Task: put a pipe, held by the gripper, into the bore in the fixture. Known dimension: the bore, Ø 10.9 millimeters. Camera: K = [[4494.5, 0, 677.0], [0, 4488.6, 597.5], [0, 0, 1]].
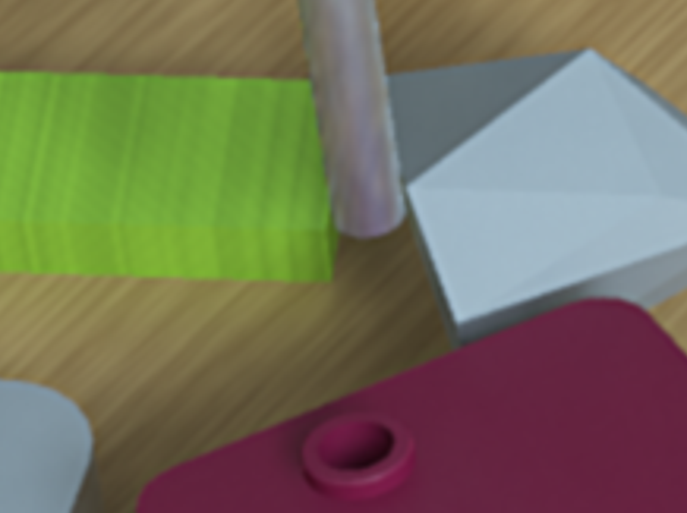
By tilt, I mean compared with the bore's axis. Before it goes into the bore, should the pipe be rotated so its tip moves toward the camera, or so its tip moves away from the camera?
It should be rotated so its tip moves toward the camera.

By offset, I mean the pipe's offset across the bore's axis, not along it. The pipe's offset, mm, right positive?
8 mm

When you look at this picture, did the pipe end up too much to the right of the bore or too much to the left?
right

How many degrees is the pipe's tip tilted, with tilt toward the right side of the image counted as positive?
-2°

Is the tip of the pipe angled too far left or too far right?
Too far left

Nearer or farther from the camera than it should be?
farther
